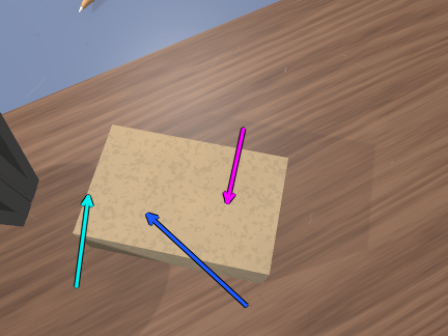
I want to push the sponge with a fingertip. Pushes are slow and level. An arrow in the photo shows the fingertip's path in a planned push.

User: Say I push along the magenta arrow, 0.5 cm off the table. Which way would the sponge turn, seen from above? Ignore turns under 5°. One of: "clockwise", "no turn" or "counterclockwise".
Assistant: clockwise
